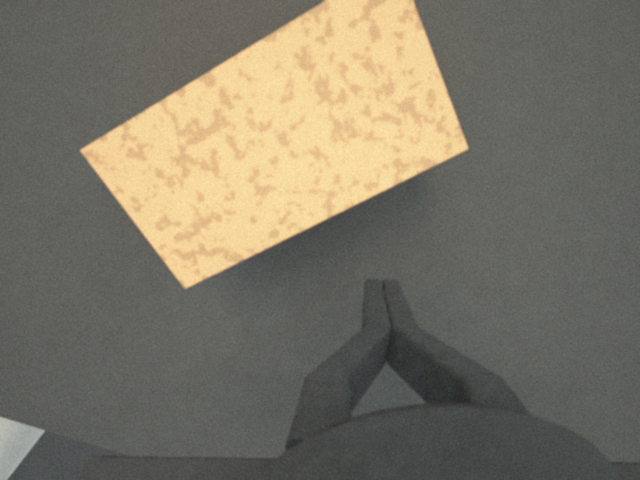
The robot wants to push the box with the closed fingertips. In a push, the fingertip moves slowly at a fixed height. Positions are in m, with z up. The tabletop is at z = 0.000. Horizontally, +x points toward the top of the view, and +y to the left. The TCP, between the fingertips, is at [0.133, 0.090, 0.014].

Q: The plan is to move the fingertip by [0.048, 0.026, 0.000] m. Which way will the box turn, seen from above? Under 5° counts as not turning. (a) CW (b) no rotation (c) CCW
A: b
